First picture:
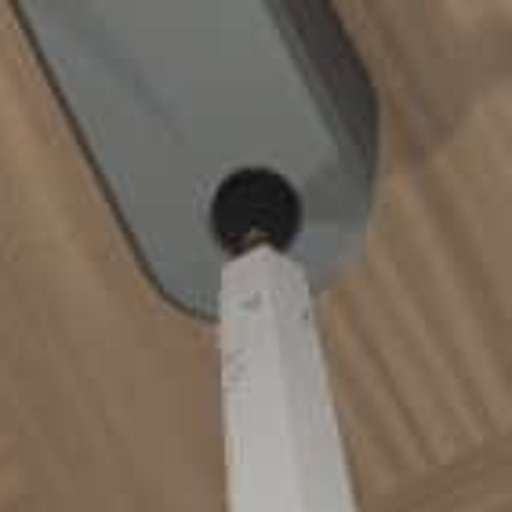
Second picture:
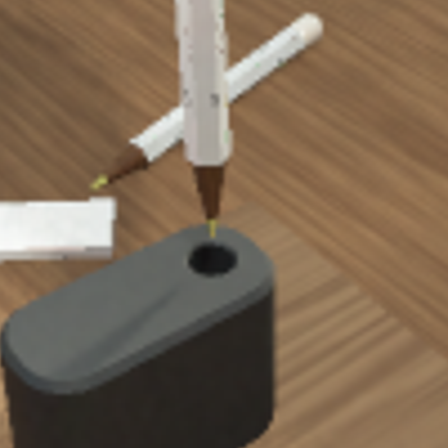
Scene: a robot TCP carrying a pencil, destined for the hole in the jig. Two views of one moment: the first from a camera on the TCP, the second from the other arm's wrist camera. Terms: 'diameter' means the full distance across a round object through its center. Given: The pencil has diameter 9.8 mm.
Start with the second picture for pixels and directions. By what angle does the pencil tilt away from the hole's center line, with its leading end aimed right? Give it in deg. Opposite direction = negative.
2

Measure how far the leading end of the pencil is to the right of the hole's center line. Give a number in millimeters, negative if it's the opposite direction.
0.3

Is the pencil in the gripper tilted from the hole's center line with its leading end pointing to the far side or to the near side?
near side

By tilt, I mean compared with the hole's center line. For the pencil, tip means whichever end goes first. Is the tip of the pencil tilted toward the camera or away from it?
toward

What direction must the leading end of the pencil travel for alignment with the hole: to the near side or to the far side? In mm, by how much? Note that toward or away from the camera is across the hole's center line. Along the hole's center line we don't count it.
near side, 0.7 mm

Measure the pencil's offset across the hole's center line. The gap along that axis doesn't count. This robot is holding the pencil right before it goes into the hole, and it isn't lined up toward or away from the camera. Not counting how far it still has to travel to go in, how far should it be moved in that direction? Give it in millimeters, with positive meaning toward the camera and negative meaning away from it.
+0.7 mm
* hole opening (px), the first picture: (253, 214)
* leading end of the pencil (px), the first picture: (254, 233)
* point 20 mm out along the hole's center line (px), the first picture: (234, 269)
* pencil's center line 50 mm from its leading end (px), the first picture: (276, 406)
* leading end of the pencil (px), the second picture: (212, 236)
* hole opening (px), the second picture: (211, 258)
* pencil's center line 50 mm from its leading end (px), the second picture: (201, 31)
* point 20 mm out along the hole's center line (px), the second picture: (210, 189)
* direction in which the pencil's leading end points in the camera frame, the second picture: [0.04, 0.89, 0.44]
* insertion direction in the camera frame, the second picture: [0.01, 0.83, 0.56]
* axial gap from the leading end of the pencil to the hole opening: 6.1 mm
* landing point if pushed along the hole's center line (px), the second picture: (213, 256)
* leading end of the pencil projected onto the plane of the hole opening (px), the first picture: (259, 218)

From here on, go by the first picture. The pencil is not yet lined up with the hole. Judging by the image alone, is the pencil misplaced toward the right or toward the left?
Toward the right

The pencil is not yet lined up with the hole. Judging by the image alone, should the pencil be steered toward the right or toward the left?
Toward the left

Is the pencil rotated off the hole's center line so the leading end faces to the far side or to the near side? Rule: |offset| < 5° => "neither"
neither

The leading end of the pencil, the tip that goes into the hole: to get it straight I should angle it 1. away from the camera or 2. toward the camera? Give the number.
2
